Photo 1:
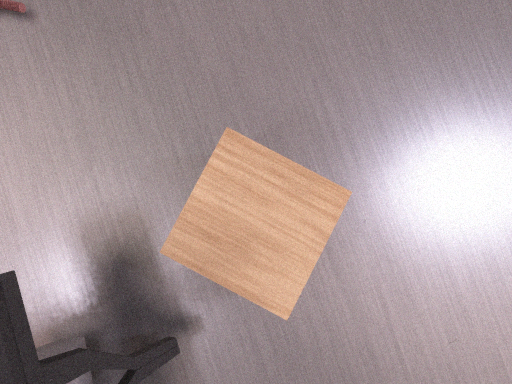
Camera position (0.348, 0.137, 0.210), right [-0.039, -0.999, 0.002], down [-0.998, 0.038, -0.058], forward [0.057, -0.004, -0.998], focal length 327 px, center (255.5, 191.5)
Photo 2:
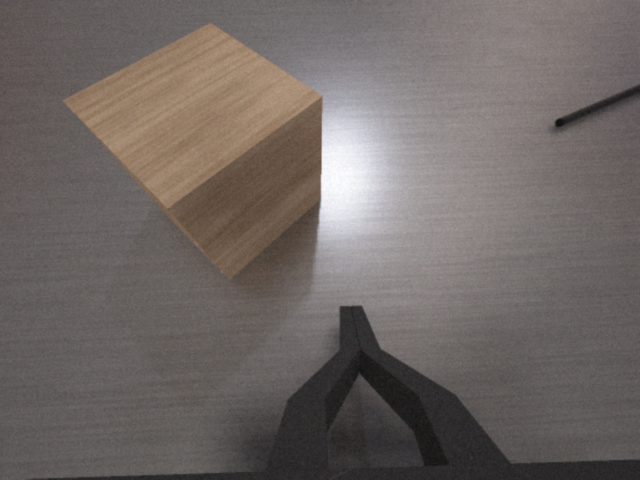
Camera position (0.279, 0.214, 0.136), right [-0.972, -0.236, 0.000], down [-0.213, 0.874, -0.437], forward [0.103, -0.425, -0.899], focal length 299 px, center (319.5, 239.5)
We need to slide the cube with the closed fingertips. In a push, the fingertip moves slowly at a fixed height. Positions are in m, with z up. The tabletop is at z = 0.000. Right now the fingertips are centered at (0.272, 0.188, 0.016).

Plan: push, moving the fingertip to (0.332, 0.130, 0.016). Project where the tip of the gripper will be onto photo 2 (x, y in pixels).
(255, 174)

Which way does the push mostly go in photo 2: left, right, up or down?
up

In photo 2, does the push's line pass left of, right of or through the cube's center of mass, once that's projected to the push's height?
Right of it

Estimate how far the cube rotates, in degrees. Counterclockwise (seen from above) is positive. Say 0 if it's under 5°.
17

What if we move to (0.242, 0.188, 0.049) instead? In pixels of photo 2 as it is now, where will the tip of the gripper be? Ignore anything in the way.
(464, 318)

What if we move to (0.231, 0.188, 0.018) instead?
(458, 341)

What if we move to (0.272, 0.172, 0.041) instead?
(366, 257)

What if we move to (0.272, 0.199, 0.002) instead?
(342, 350)

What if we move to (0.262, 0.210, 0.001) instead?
(362, 385)

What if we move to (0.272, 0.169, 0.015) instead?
(358, 274)
